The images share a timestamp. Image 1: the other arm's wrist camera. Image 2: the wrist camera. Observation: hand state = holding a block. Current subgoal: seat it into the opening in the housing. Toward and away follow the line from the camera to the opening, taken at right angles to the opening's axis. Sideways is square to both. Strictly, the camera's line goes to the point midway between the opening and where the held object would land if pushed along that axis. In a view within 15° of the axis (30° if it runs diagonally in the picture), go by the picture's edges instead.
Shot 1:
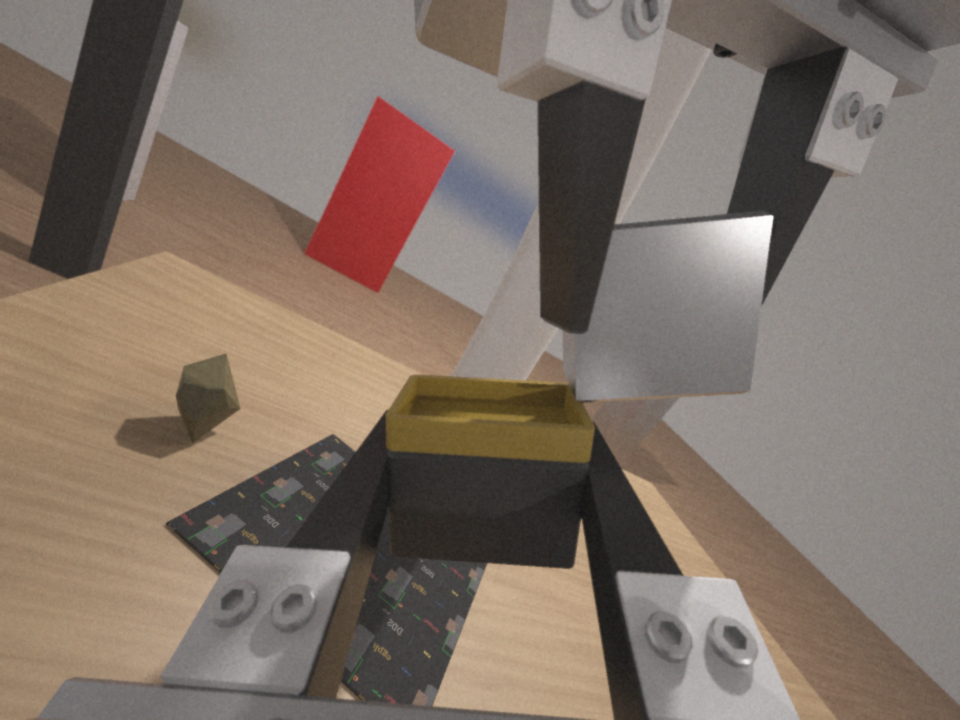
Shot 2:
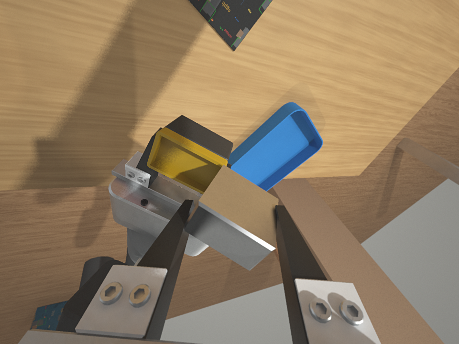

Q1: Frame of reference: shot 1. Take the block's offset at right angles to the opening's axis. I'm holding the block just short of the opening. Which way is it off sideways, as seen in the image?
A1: Right.
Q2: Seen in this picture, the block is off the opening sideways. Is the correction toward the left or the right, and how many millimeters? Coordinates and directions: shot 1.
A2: Toward the left, 31.5 mm
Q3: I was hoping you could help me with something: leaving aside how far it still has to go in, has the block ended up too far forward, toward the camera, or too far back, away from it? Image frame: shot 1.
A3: back
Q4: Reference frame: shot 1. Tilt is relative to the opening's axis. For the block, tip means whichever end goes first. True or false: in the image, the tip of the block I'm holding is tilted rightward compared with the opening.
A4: True
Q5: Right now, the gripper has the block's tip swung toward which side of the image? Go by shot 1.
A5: Right
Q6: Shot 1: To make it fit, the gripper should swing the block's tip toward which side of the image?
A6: Left
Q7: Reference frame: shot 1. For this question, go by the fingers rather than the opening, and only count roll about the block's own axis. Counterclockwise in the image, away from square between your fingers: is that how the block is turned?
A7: No
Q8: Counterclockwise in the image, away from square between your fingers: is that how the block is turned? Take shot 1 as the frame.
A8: No
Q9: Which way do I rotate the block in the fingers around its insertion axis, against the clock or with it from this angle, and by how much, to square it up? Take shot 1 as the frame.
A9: Against the clock, 26.8°
